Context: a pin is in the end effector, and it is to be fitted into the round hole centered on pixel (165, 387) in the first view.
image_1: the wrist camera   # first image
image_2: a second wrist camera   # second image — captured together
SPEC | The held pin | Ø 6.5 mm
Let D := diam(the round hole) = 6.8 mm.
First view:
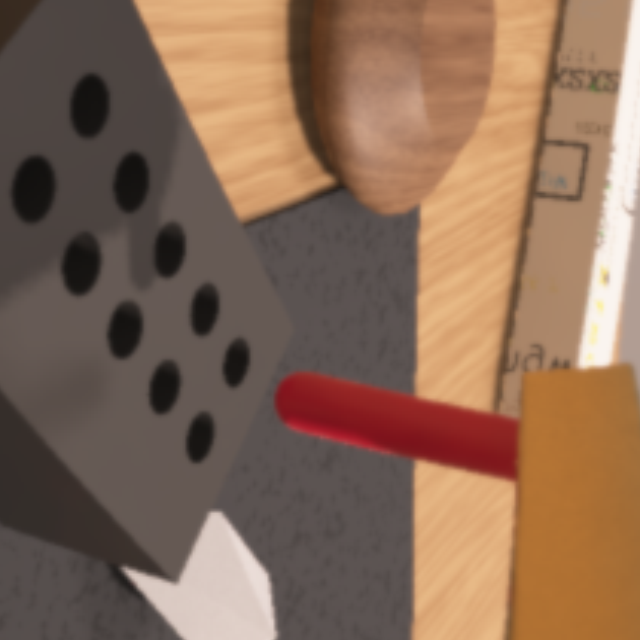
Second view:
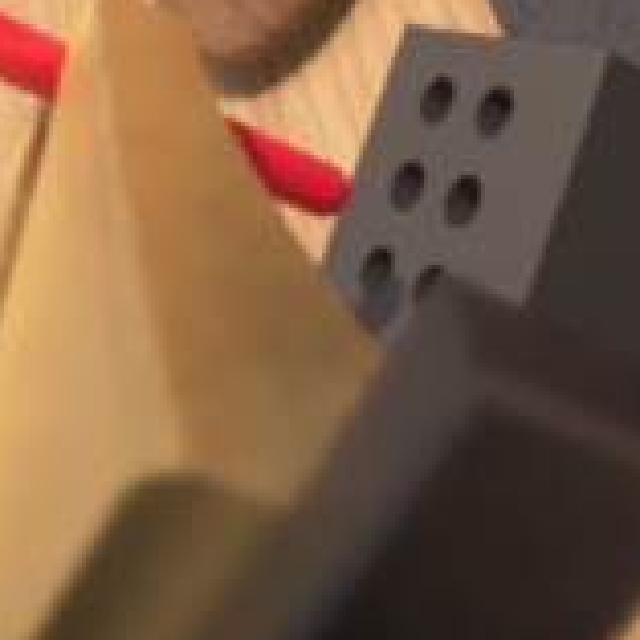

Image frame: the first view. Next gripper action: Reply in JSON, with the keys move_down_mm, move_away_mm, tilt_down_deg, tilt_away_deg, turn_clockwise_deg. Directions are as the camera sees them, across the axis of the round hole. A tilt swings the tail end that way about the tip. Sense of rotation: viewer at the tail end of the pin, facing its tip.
{"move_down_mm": 1.9, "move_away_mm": 4.5, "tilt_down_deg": -2, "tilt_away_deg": -2, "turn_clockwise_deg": 0}
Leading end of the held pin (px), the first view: (278, 394)
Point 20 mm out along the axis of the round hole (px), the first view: (315, 420)
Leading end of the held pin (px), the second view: (342, 199)
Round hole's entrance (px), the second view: (462, 201)
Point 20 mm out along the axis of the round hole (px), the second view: (337, 151)
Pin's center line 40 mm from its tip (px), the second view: (54, 71)
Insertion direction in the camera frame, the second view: [0.82, 0.33, 0.46]
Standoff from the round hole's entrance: 17 mm
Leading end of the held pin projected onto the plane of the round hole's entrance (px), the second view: (450, 240)
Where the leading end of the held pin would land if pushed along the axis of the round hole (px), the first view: (147, 366)
